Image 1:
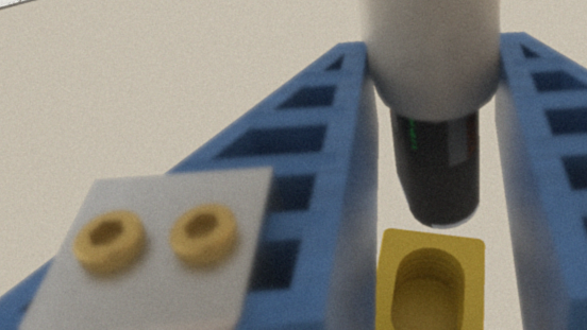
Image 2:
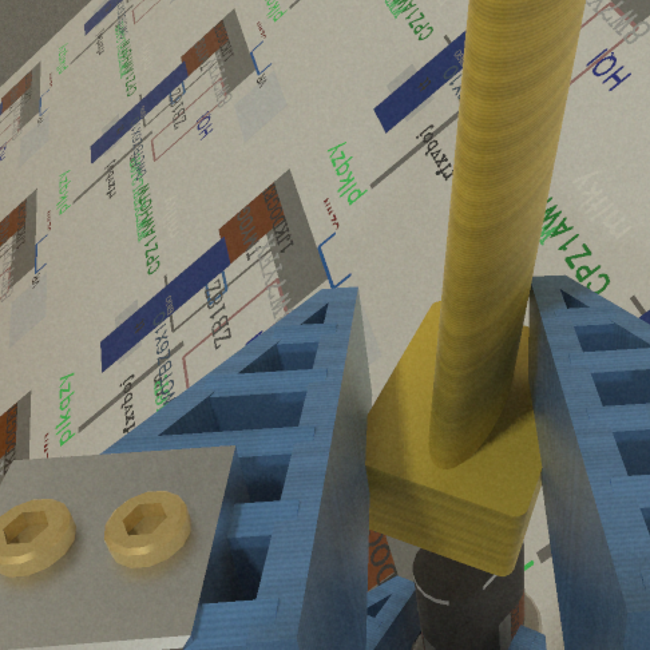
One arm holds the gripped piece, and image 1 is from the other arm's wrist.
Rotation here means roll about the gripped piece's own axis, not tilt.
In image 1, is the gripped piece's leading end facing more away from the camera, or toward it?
toward
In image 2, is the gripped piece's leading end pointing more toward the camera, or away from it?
away
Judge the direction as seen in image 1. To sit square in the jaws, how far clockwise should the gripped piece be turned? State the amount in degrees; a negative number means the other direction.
23
